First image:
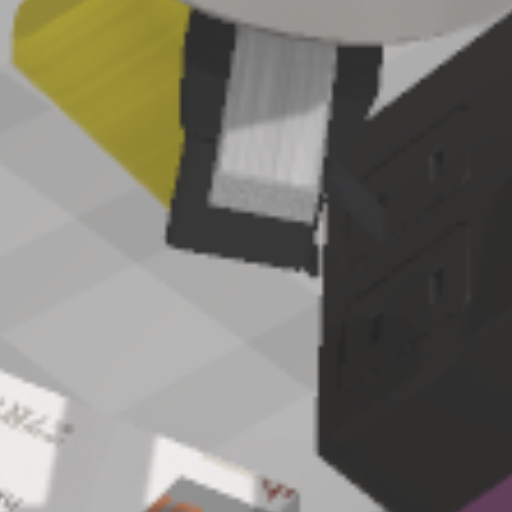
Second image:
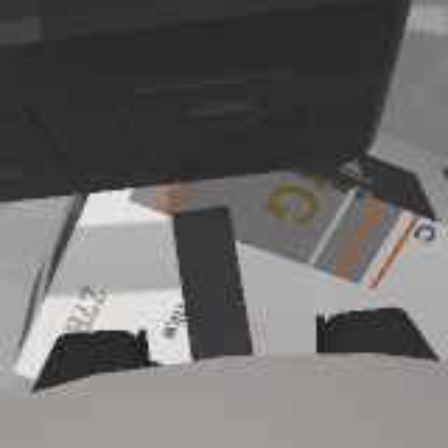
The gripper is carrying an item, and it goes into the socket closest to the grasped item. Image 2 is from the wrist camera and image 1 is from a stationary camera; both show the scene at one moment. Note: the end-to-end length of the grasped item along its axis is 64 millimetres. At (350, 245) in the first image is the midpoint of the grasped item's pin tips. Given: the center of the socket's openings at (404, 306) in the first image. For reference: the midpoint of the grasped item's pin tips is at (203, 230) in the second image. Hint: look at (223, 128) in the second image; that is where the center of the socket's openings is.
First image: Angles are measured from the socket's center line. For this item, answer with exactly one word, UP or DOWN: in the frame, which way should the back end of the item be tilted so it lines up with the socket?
DOWN

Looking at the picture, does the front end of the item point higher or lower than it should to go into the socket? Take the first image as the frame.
lower

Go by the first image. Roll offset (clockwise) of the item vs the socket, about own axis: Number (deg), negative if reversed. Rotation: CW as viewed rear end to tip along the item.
2

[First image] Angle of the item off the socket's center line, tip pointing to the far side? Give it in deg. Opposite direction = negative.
5

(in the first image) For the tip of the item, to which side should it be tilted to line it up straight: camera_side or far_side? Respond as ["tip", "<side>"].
["tip", "camera_side"]

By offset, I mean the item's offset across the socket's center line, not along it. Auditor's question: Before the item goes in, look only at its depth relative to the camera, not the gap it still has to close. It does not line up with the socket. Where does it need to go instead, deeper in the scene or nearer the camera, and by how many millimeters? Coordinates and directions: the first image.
Nearer the camera, 3.2 mm

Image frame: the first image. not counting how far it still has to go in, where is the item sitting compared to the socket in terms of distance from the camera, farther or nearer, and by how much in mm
farther, 3.2 mm

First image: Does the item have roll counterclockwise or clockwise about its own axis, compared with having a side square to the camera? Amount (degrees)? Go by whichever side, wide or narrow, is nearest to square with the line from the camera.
clockwise, 29°
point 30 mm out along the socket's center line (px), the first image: (269, 191)
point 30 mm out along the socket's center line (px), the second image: (252, 380)
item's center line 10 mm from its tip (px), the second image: (216, 313)
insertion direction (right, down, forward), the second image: [-0.10, -0.91, 0.40]
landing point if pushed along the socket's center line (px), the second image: (193, 132)
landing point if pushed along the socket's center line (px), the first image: (404, 291)
